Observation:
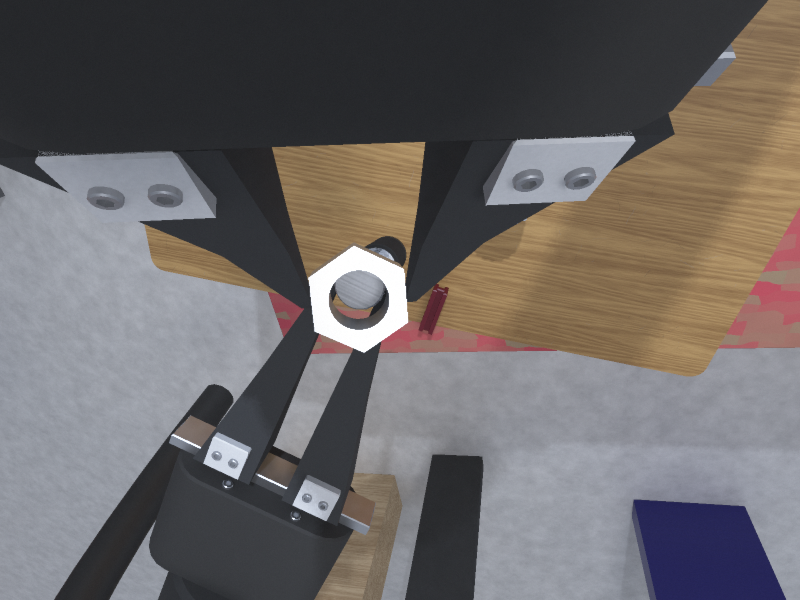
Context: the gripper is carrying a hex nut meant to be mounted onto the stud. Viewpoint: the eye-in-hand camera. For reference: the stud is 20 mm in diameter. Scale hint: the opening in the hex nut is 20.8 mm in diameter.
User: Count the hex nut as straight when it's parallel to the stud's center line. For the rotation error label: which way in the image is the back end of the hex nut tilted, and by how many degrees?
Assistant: Right, 9°

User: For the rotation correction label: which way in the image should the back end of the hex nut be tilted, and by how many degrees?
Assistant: Left, 9°

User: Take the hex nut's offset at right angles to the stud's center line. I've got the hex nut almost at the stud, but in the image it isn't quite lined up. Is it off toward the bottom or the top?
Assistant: bottom
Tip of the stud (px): (359, 285)
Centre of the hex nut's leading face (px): (358, 291)
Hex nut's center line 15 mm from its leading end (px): (359, 299)
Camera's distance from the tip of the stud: 18.5 cm
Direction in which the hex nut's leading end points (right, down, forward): [-0.09, -0.19, 0.98]
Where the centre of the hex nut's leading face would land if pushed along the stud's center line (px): (359, 290)
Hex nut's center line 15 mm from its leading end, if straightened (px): (352, 299)
